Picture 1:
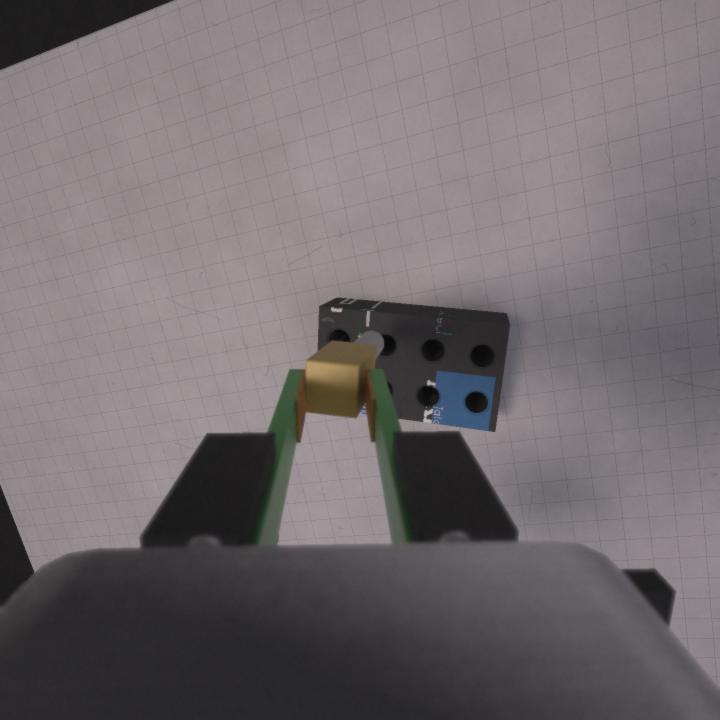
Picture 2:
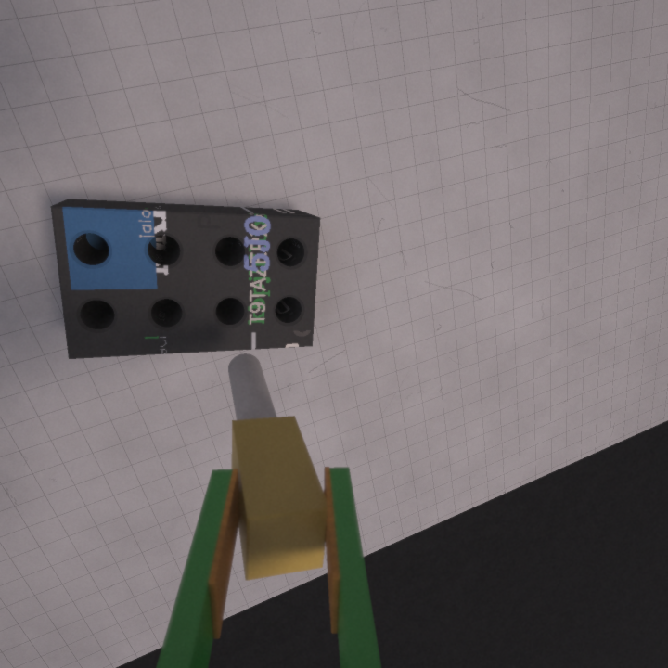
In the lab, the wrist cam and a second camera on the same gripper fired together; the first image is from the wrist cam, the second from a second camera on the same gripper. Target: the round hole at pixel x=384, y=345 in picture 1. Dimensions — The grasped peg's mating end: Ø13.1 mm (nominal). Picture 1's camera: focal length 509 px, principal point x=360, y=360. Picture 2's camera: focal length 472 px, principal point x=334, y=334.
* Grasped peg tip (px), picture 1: x=371, y=343
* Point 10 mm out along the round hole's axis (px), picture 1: x=381, y=349
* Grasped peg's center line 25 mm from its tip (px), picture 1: x=363, y=352
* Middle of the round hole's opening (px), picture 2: x=230, y=312
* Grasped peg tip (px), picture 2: x=244, y=368
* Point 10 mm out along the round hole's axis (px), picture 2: x=233, y=318
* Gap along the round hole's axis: 42.4 mm
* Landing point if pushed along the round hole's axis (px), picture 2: x=230, y=334
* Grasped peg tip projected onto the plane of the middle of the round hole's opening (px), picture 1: x=386, y=327
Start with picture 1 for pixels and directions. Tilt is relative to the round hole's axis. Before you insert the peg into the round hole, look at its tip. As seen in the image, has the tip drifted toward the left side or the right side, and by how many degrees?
The left side, 3 degrees
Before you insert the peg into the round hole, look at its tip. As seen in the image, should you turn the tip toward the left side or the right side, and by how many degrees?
The right side, 3 degrees
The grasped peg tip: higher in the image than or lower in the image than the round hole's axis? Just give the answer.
Higher
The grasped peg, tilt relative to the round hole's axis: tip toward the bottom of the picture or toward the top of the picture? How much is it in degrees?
3 deg down
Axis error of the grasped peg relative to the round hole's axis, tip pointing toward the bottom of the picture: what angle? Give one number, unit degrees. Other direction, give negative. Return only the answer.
+3
